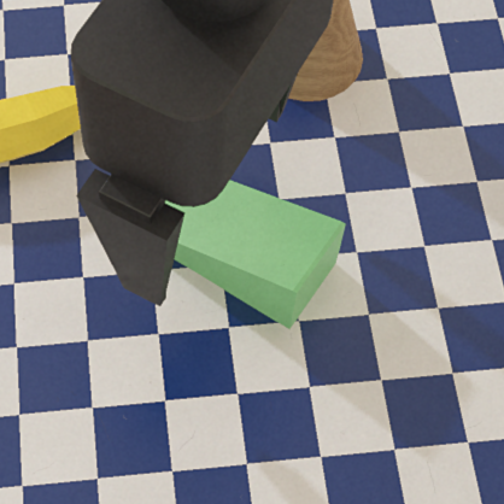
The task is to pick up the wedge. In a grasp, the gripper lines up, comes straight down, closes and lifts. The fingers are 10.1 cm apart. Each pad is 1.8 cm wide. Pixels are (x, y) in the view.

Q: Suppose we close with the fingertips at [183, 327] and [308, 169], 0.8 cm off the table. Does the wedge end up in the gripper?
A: Yes
